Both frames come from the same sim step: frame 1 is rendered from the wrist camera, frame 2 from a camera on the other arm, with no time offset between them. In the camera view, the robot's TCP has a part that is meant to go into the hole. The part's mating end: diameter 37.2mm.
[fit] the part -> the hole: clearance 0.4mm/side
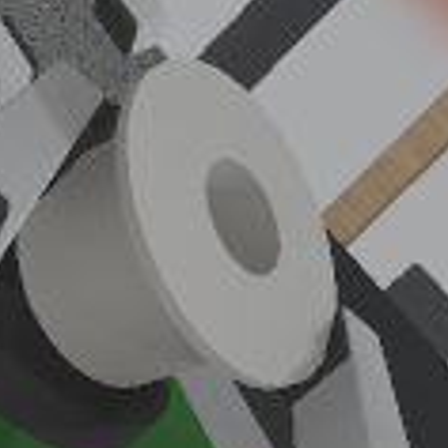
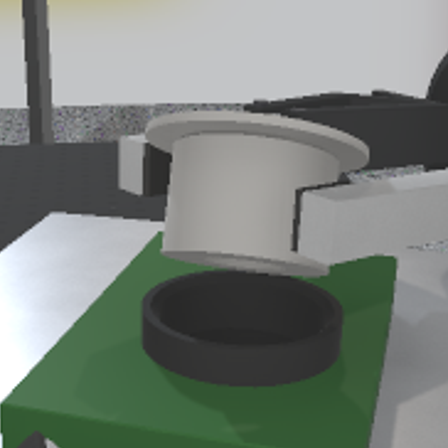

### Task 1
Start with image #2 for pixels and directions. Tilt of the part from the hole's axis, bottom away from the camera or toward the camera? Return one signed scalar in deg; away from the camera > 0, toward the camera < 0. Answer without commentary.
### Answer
-26

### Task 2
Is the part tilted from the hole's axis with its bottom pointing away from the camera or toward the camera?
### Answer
Toward

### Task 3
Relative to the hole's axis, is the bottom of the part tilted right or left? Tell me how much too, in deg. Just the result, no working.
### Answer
4° left

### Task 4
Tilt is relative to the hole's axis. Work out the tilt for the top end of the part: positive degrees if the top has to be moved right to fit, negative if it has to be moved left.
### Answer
-4°

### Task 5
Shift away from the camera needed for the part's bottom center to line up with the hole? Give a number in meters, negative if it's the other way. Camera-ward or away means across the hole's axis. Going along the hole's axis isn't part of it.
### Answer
0.0001
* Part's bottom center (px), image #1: (104, 274)
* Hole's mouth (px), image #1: (65, 315)
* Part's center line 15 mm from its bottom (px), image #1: (176, 244)
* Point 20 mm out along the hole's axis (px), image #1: (145, 232)
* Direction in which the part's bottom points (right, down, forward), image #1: [-0.82, 0.36, 0.45]
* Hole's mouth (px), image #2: (242, 305)
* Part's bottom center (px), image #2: (244, 263)
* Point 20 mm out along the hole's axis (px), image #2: (245, 220)
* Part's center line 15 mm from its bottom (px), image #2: (252, 196)
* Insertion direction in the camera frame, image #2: [0.06, 0.90, 0.43]
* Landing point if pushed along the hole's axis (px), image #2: (243, 305)
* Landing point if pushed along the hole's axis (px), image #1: (65, 314)
